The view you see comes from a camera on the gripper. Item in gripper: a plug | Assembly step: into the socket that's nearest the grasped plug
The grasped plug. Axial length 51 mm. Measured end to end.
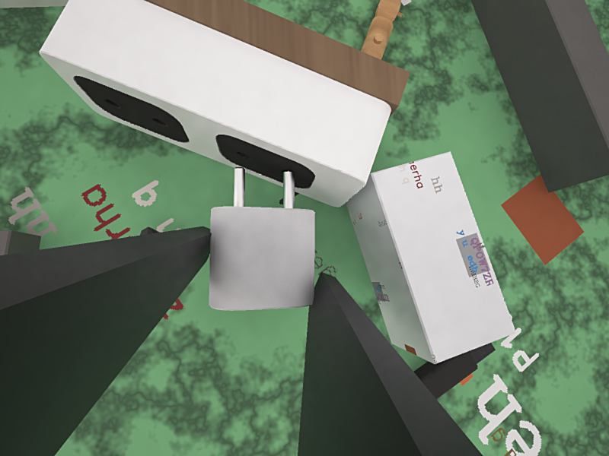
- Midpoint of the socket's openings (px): (265, 164)
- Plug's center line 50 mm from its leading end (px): (262, 302)
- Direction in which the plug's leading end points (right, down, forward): [0.01, -1.00, 0.04]
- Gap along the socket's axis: 4.1 mm
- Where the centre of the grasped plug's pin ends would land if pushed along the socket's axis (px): (268, 160)
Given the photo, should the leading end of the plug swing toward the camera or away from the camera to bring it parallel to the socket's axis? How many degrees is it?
Away, 5°
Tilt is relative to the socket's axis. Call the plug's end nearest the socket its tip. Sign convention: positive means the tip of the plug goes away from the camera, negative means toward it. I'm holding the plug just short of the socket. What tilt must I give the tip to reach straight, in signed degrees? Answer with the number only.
5
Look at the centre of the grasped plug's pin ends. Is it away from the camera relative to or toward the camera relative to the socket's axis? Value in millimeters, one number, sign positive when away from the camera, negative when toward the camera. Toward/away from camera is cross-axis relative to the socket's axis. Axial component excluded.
-6.7
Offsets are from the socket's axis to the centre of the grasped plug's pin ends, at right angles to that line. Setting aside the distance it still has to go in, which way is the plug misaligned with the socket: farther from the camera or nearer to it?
Nearer
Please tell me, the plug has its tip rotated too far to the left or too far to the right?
Too far to the left.
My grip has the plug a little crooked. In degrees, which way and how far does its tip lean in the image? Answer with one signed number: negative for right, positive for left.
21°
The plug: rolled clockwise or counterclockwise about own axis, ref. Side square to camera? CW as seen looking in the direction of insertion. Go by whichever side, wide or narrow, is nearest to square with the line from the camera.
Clockwise
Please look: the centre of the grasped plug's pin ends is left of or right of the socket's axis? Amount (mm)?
Right, 0.5 mm
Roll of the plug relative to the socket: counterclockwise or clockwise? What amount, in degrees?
Clockwise, 10°
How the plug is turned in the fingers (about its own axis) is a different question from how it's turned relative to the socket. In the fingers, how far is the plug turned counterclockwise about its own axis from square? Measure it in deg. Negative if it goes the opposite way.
-11
